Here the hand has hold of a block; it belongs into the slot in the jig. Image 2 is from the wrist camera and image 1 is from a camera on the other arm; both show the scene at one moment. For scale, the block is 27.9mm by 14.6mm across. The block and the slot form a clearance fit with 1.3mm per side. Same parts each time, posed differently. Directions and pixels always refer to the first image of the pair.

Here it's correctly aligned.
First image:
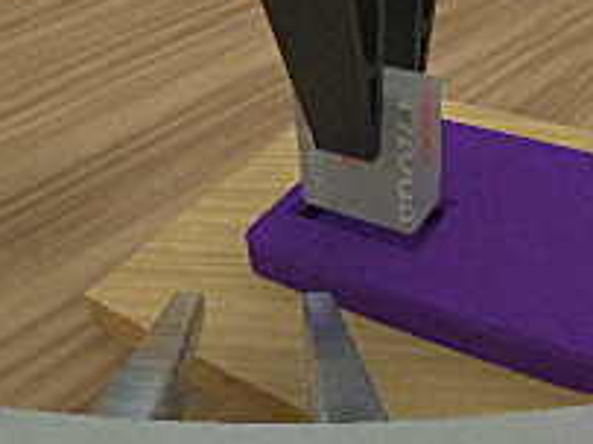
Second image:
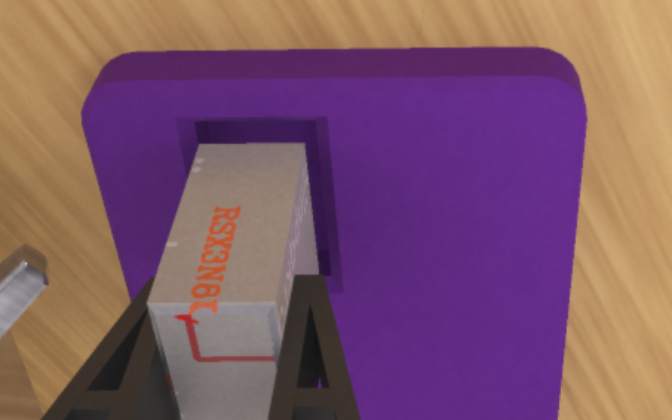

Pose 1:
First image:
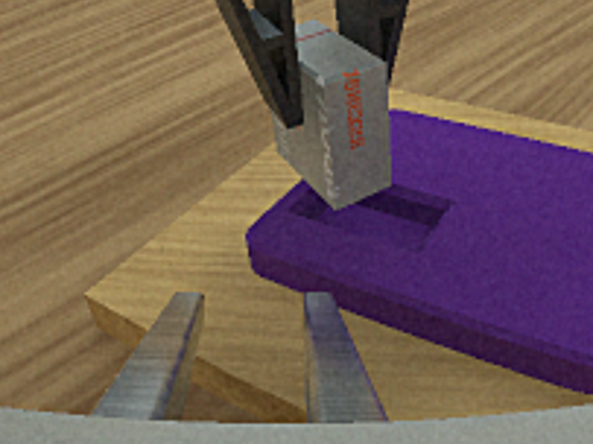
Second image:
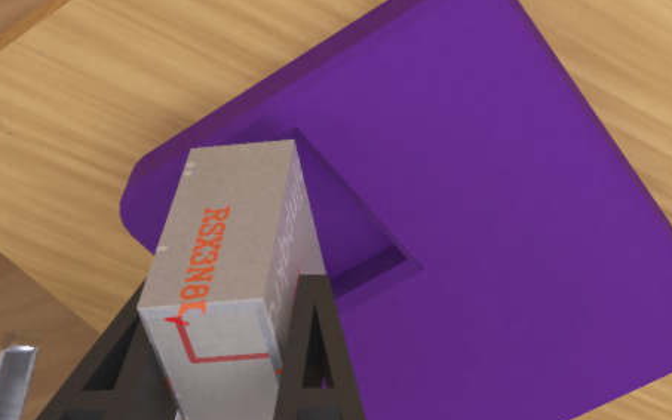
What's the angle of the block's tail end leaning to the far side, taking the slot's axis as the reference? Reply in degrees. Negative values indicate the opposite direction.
-3
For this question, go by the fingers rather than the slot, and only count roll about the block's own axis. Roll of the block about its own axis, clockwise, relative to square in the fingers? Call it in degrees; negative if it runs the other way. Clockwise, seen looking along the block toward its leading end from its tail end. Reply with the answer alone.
-5
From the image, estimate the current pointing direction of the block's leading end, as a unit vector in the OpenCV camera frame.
[0.12, 0.83, 0.55]
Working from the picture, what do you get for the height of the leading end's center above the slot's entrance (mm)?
7 mm

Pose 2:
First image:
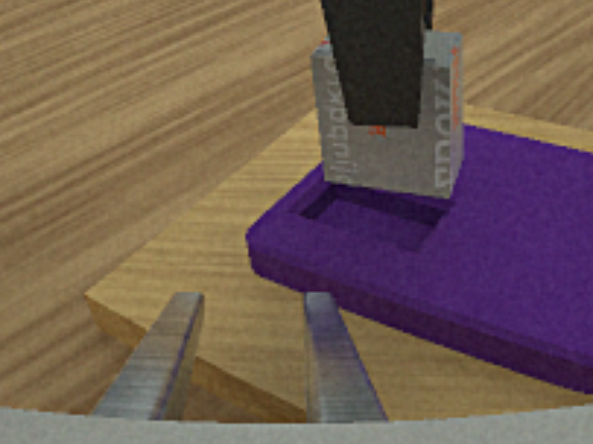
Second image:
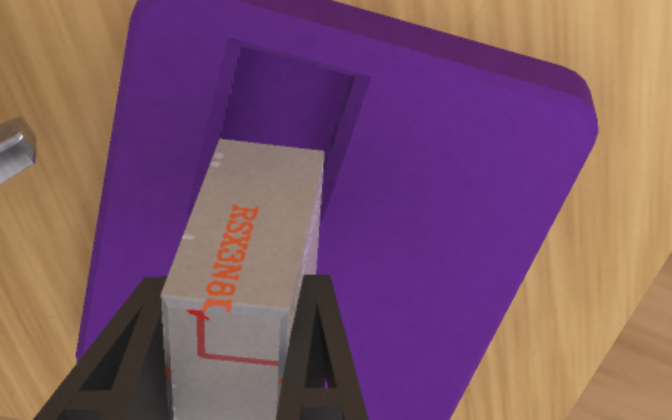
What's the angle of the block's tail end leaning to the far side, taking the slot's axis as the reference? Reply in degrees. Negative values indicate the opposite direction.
-2
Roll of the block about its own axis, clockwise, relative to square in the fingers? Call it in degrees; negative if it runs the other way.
8
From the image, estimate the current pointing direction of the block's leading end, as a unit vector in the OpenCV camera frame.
[0.13, 0.84, 0.52]
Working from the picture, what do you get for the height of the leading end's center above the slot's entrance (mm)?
9 mm

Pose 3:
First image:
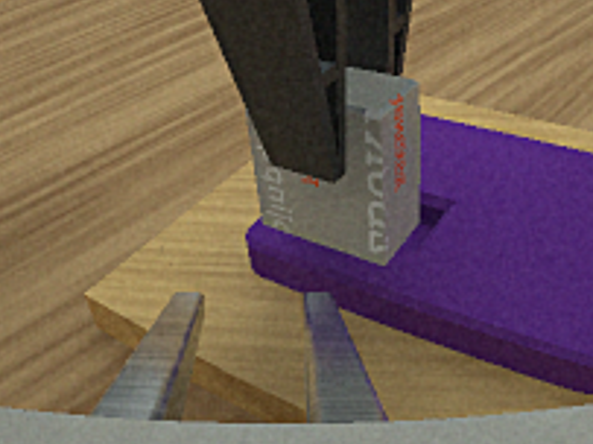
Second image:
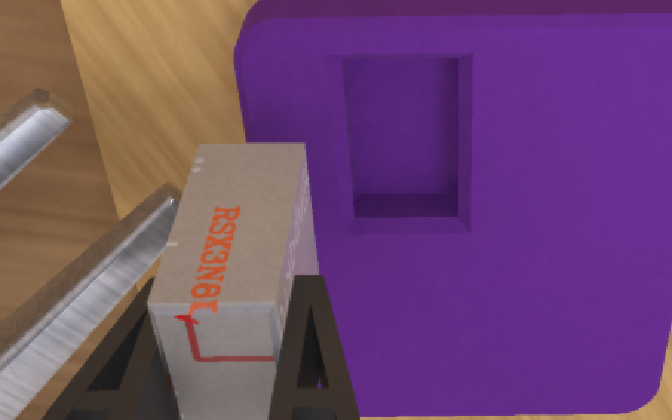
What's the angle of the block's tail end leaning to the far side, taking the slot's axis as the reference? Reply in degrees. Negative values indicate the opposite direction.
0
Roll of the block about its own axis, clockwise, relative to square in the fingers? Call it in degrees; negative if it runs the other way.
0
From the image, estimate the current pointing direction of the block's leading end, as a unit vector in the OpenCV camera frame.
[0.10, 0.86, 0.50]
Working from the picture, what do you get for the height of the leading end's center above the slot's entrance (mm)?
10 mm

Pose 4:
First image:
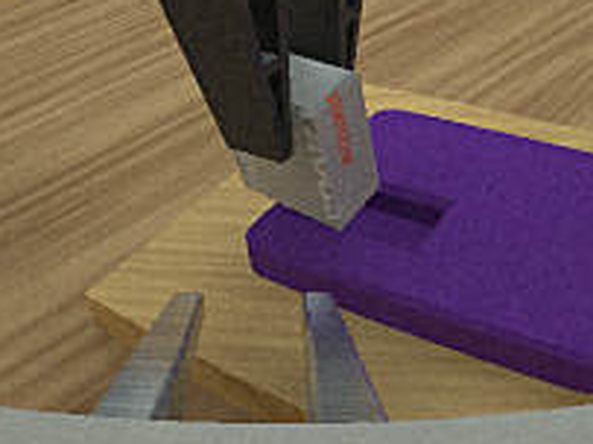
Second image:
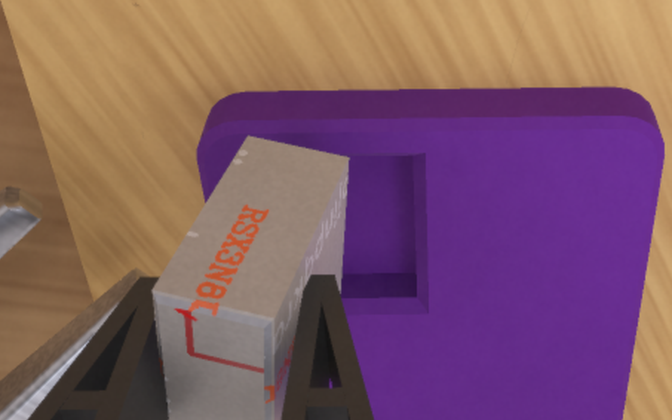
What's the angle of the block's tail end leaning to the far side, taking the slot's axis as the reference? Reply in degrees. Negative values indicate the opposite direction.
-10
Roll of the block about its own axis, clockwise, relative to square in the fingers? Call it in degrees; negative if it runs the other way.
7
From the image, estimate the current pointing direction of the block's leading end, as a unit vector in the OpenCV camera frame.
[0.22, 0.75, 0.63]
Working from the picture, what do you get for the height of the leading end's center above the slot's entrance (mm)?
7 mm
